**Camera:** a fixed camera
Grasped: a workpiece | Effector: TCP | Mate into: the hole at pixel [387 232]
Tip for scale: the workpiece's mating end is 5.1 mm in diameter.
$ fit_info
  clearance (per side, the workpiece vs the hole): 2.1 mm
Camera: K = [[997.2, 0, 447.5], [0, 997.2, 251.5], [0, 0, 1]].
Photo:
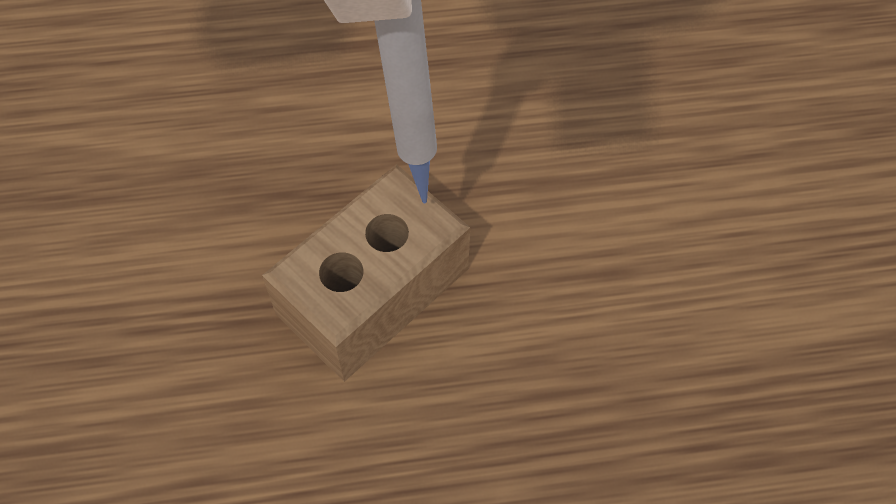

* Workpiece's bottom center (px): (424,201)
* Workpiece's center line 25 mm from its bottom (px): (414,132)
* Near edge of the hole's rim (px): (387,252)
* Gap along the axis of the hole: 0.61 cm
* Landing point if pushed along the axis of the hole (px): (424,215)
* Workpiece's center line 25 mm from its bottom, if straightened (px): (422,132)
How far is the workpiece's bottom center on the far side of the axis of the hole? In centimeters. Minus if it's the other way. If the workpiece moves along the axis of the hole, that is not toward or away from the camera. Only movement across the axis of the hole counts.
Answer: 0.36
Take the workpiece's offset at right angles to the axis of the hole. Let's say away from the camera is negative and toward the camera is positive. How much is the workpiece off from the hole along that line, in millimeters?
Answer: -3.6 mm
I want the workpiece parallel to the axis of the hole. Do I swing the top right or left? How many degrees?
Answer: 3° right
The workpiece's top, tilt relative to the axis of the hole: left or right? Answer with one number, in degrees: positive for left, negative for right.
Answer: 3
